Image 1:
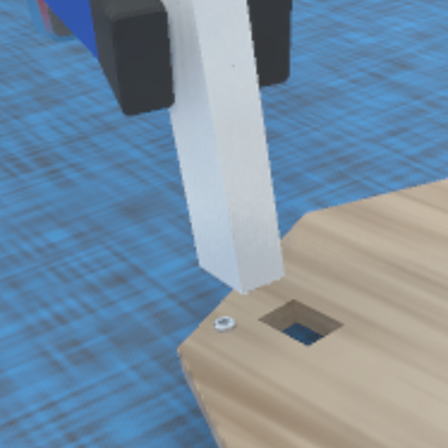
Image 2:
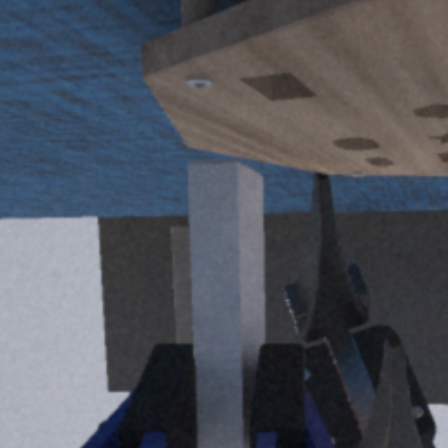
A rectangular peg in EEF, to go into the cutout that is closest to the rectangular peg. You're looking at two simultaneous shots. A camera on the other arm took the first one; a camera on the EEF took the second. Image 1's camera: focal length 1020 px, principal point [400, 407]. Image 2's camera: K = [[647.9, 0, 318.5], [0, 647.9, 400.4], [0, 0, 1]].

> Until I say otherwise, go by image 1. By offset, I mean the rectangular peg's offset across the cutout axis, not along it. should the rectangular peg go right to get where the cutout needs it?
yes
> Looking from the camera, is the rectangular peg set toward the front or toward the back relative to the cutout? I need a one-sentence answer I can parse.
It is set toward the front.
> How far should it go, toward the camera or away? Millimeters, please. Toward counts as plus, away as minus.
-2.6 mm
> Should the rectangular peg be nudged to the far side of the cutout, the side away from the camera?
Yes
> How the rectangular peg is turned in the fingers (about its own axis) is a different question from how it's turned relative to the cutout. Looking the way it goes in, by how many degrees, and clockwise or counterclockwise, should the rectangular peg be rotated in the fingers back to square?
It should be rotated 14° clockwise back to square.
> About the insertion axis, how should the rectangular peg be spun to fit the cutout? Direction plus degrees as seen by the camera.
CCW 6°
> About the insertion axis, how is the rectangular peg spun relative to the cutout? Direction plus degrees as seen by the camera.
CW 6°
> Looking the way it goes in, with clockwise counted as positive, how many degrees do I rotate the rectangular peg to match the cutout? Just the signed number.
-6
